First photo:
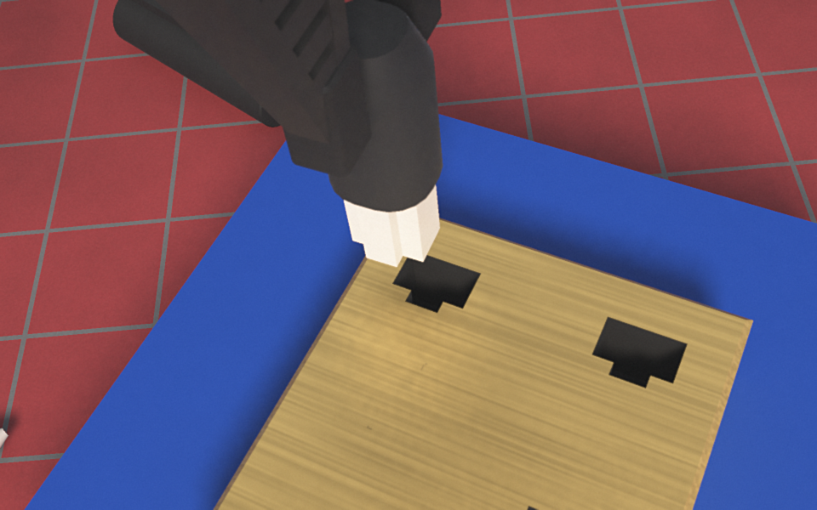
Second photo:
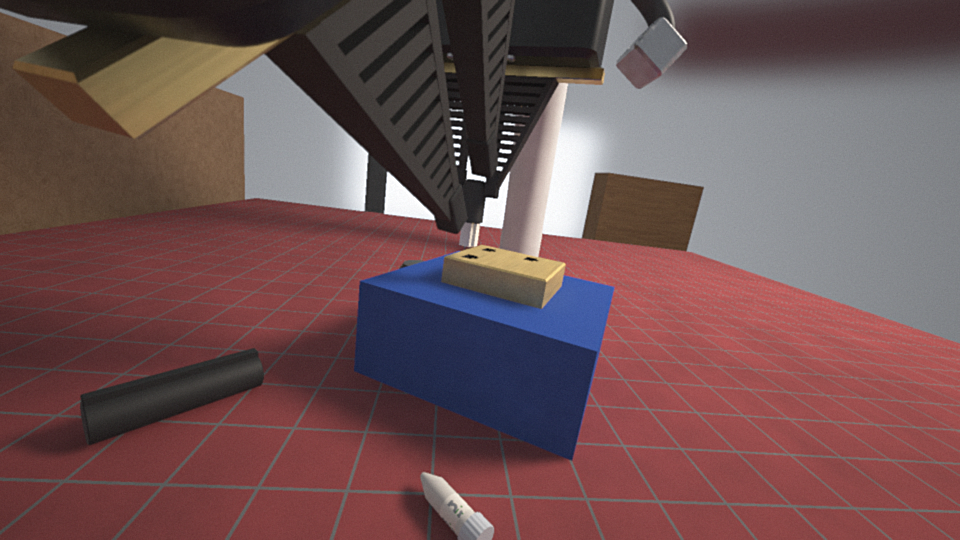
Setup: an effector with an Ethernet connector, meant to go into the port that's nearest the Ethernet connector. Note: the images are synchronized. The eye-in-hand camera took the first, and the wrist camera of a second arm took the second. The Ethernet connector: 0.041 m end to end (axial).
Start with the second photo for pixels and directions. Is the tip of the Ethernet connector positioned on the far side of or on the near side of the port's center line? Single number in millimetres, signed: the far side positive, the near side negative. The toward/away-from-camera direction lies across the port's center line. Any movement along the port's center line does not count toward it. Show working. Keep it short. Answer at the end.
The second photo: tip at (467, 244), port at (469, 256)
The first photo: tip at (396, 235), port at (436, 278)
Let g be the gap along the axis, d the offset away from the second photo's camera, and s the offset to the right in the second photo
s ≈ -2.3 mm
In the second photo it looks 7.1 mm out along the axis: 0.97 g + 0.22 d = 7.1
In the first photo it looks -5.4 mm across the axis (right is positive): 0.99 d - 0.1 s = -5.4
Solving: g = 8.6 mm, d = -5.7 mm
Answer: -5.7
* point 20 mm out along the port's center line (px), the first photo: (428, 199)
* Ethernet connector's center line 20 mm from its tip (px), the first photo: (382, 147)
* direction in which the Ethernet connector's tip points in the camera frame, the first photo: [0.08, 0.58, 0.81]
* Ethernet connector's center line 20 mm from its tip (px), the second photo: (471, 213)
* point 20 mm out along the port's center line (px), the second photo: (473, 226)
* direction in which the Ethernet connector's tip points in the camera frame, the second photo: [-0.14, 0.96, 0.23]
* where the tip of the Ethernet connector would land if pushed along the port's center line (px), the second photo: (465, 257)
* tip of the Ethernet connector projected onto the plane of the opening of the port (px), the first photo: (401, 267)
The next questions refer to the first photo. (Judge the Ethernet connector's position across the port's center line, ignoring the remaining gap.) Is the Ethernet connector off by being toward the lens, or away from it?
Away from the lens, 3.1 mm.
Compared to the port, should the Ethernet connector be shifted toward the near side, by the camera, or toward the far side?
Toward the near side, 3.1 mm.
